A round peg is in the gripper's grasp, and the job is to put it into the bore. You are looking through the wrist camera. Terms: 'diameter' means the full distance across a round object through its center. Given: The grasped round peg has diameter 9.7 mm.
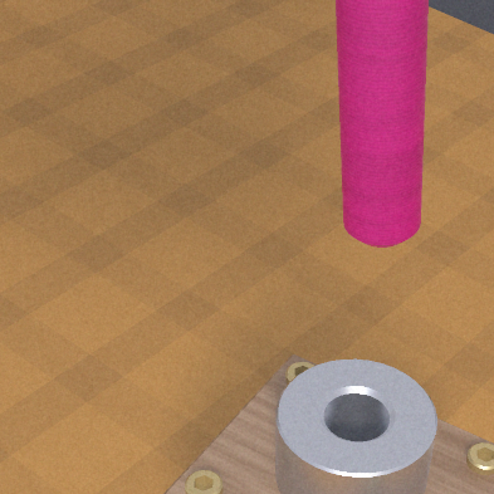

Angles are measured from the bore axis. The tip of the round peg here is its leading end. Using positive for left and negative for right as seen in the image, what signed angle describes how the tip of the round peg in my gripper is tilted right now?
-5°

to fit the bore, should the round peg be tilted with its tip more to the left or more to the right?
left

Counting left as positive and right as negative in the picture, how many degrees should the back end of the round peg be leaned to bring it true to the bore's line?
-5°

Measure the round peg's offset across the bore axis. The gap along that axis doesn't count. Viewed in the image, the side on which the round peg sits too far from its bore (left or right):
Right

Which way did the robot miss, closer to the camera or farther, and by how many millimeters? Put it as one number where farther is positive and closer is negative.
-3.5 mm

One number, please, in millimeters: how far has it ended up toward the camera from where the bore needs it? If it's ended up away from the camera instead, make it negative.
+3.5 mm

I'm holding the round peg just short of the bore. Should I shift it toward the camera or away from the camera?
I should shift it away from the camera.
